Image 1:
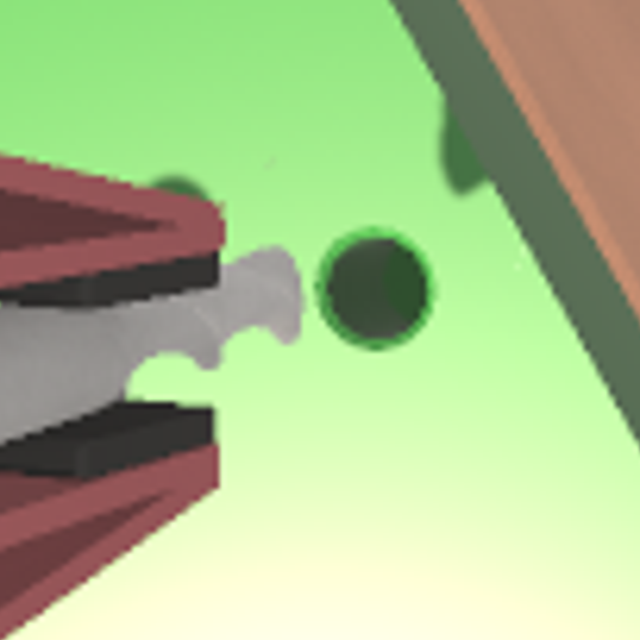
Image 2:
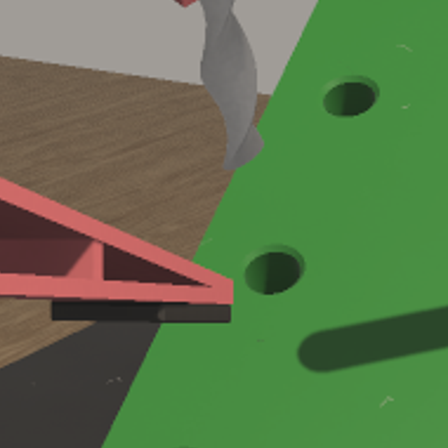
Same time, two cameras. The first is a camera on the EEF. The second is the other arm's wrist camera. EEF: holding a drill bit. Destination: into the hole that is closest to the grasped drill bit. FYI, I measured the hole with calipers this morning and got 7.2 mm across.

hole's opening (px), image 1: (374, 288)
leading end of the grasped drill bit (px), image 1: (281, 294)
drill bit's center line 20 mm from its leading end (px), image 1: (176, 324)
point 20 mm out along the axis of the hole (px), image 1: (291, 302)
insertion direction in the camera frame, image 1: [0.38, 0.02, 0.92]
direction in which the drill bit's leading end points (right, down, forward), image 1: [0.38, -0.02, 0.92]
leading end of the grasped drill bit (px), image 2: (243, 154)
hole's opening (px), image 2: (271, 269)
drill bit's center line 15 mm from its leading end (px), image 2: (224, 51)
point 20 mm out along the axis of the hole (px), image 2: (245, 155)
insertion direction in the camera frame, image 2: [0.23, 0.62, 0.75]
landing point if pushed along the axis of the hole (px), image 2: (270, 273)
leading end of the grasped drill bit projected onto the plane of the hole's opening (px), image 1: (368, 281)

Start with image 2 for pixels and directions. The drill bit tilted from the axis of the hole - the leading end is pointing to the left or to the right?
left

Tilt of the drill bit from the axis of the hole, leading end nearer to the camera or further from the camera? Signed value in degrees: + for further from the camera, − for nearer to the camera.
-1

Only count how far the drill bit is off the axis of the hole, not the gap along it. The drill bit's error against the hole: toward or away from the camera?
Toward

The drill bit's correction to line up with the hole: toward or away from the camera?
Away

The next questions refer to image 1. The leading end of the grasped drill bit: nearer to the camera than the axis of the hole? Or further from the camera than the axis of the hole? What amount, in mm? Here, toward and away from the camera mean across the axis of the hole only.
further, 0.3 mm

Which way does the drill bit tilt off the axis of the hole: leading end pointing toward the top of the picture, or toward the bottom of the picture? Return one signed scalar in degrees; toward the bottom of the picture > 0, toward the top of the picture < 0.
-2

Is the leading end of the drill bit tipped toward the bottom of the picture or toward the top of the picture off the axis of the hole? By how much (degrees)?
up, 2°
